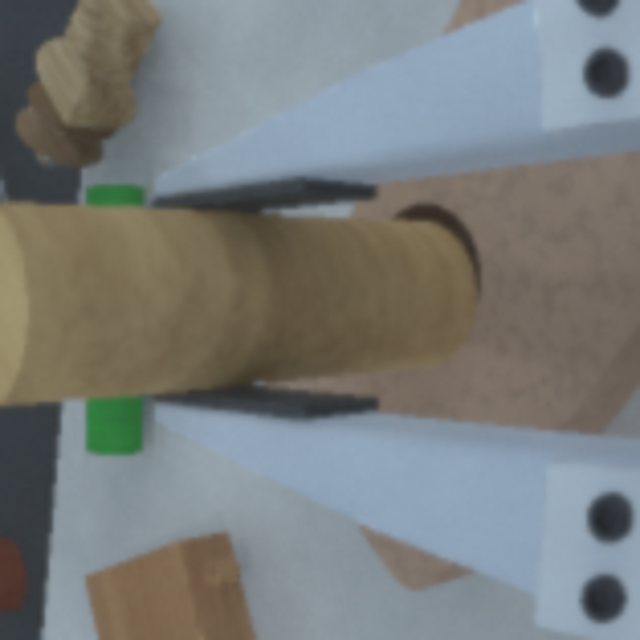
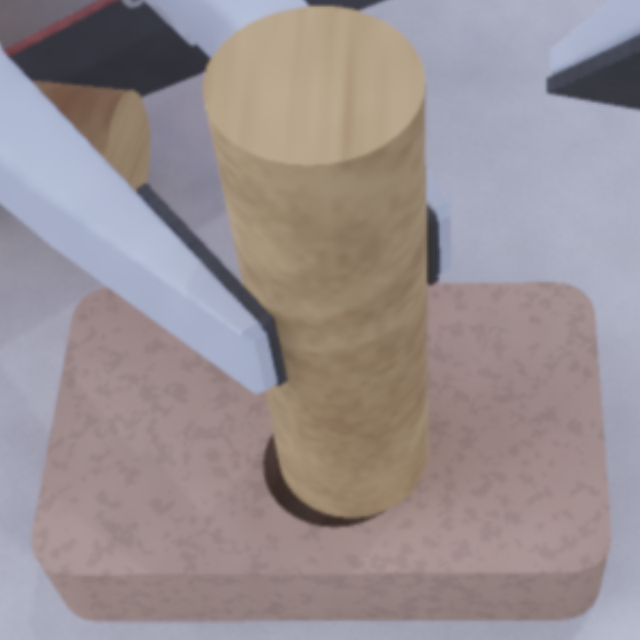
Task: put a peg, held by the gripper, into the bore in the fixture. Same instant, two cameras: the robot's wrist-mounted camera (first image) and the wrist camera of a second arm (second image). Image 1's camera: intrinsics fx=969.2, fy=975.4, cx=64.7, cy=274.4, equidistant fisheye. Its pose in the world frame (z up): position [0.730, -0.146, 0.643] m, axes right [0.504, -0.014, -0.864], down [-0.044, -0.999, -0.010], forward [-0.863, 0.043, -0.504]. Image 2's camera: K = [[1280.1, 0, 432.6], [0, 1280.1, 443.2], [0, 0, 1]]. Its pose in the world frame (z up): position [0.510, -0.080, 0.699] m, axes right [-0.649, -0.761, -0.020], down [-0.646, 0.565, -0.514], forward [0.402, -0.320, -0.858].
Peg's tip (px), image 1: (419, 294)
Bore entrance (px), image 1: (422, 276)
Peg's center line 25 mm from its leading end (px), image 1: (327, 296)
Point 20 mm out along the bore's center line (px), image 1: (351, 275)
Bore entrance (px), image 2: (338, 460)
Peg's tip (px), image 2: (353, 451)
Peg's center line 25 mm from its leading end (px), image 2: (345, 374)
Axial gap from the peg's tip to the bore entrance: 0.4 mm
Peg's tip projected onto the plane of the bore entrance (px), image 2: (354, 452)
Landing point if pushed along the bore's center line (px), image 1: (420, 294)

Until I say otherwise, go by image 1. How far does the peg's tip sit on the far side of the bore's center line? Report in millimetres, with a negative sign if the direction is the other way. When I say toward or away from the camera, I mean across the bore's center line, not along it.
0.4

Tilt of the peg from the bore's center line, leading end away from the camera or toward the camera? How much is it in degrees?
1 deg toward
